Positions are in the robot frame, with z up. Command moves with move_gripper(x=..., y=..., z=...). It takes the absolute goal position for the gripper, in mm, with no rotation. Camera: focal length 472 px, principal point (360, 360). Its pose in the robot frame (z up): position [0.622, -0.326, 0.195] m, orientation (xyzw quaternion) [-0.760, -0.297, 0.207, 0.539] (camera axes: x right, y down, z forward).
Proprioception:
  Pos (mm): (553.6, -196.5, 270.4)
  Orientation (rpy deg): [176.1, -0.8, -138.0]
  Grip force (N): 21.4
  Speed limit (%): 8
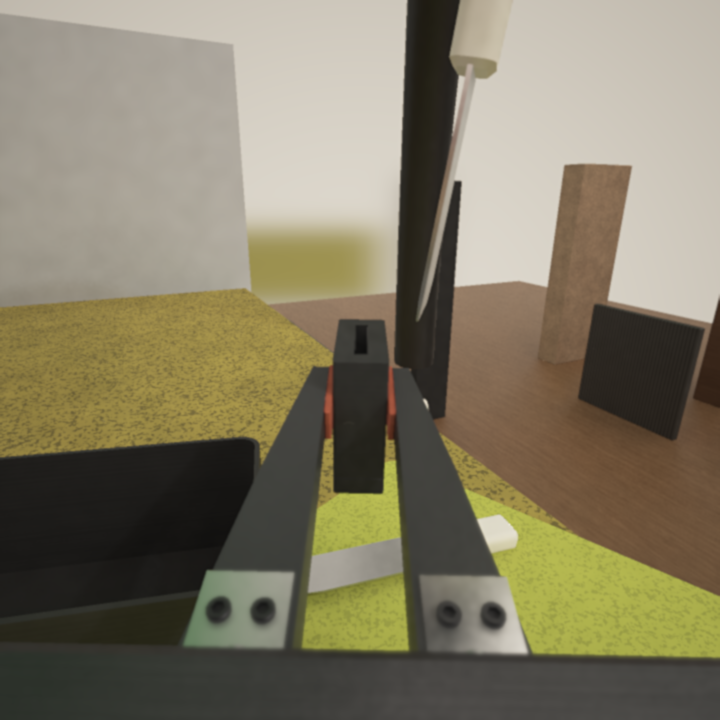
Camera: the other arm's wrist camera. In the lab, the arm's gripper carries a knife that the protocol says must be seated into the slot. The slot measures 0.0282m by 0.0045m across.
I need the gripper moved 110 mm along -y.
move_gripper(x=553.6, y=-306.5, z=270.4)
